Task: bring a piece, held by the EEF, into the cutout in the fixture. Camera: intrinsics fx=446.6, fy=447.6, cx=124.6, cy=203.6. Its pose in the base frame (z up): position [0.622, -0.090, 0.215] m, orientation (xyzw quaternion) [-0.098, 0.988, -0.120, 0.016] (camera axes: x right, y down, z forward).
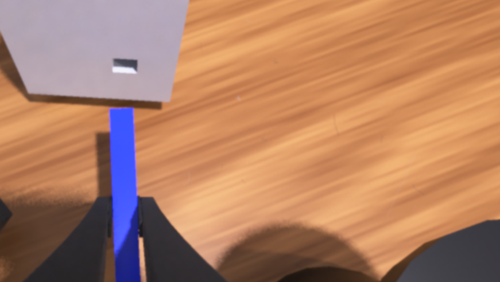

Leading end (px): (121, 112)
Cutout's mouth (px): (124, 65)
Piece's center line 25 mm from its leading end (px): (123, 171)
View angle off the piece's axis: 68 deg
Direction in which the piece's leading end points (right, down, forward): [-0.04, -0.98, 0.18]
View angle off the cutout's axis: 59 deg
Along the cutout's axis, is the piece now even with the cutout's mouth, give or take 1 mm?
No
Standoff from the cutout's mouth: 20.6 mm
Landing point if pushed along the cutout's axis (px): (124, 68)
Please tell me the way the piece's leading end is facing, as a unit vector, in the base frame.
[0.23, -0.97, 0.06]
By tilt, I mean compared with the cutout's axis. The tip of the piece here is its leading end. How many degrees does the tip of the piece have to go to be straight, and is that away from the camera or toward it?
3°, away from the camera
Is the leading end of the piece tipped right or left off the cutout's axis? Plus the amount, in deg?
6 deg left
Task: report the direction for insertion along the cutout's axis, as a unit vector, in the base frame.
[0.13, -0.99, 0.00]
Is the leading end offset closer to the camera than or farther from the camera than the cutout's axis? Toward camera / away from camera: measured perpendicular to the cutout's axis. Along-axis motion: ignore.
Farther
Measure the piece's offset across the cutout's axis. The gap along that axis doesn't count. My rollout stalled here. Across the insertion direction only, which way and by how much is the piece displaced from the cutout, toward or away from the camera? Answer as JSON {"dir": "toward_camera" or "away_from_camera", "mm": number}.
{"dir": "away_from_camera", "mm": 1.8}
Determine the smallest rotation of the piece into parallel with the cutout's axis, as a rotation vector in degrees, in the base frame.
[3, 0, -6]
